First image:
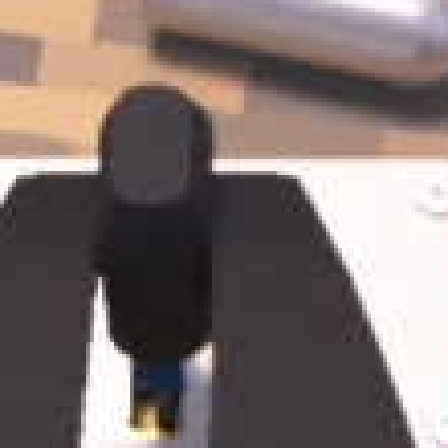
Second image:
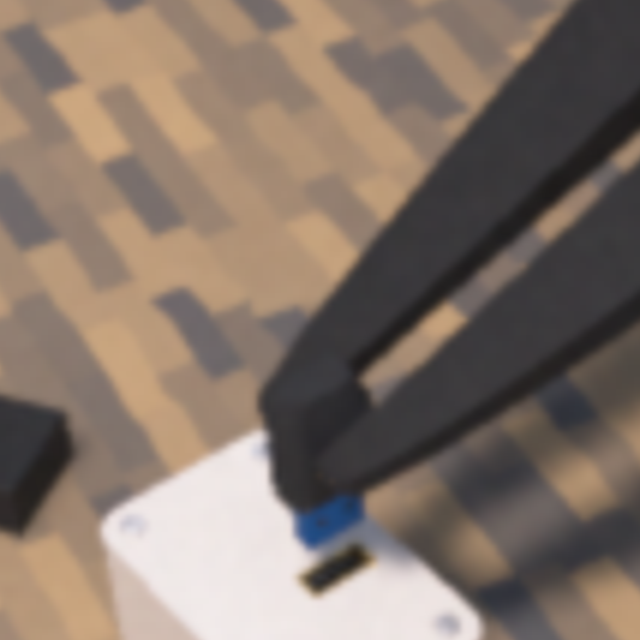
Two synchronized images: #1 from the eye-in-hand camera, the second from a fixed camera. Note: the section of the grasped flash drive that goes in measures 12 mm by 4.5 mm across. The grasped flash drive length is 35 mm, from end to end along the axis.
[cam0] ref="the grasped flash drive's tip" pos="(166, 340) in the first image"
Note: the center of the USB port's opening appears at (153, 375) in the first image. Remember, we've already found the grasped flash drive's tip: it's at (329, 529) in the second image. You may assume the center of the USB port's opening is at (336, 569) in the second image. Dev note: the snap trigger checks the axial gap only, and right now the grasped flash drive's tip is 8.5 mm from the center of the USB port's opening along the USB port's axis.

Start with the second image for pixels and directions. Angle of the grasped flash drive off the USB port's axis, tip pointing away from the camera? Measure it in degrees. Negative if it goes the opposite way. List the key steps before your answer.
Tip at (329, 529)
30 mm back along its center line: (317, 403)
If it were straight, that would be at (317, 403)
The difference has a component of 0.0 px toward the camera
At about 4.34 px/mm, that's 0.0 / 4.34 = 0.0 mm
Its upper end leans asin(0.0 / 30) = 0° that way
=> 0

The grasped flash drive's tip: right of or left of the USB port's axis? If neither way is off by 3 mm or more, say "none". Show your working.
Tip at (329, 529), USB port at (336, 569)
Gap along the axis ≈ 8.5 mm
Pushed straight in, it lands at (332, 563)
Its miss has a component of 2.8 px left
Scale that way ≈ 5.87 px/mm
Offset = 2.8 / 5.87 = 0.5 mm
=> none

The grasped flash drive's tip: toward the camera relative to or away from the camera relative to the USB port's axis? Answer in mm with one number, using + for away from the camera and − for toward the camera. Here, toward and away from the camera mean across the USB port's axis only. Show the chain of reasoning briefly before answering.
The second image: tip at (329, 529), USB port at (336, 569)
The first image: tip at (166, 340), USB port at (153, 375)
Let g be the gap along the axis, d the offset away from the second image's camera, and s the offset to the right in the second image
s ≈ -0.5 mm
In the second image it looks 6.9 mm out along the axis: 0.67 g + 0.74 d = 6.9
In the first image it looks 3.4 mm out along the axis: 0.46 g - 0.55 d - 0.7 s = 3.4
Solving: g = 8.5 mm, d = 1.6 mm
=> 1.6

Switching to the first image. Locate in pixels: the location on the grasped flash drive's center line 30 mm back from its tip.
(154, 175)

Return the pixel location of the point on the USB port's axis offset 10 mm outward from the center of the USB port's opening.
(149, 329)

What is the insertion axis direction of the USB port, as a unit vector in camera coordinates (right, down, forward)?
[0.00, 0.56, 0.83]

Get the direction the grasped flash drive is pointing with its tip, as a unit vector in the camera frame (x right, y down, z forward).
[0.00, 0.56, 0.83]

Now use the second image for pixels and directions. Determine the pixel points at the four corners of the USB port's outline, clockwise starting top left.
(297, 578), (357, 543), (375, 560), (315, 596)

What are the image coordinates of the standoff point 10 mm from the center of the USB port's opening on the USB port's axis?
(332, 529)

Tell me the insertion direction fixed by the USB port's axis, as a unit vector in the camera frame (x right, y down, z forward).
[0.12, 0.72, 0.68]

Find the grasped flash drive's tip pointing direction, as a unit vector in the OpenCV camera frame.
[0.12, 0.72, 0.68]

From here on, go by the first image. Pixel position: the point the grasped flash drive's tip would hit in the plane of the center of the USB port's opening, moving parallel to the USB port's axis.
(168, 379)
